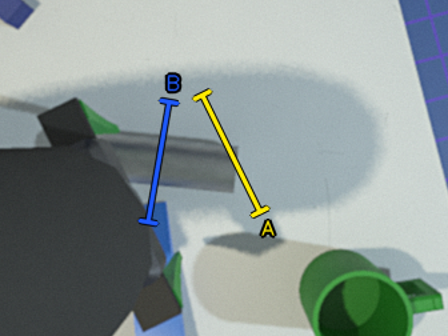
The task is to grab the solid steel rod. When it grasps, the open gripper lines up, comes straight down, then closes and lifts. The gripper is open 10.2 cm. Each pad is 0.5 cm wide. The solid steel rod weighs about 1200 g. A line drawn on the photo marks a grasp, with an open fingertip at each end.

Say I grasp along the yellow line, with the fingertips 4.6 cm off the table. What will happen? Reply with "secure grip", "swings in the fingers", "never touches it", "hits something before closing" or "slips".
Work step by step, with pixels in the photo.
Open fingertips: [202, 95] and [260, 211]
Way in: clear.
Between the pads: nothing. They close 0.6 cm short of it.
Answer: never touches it
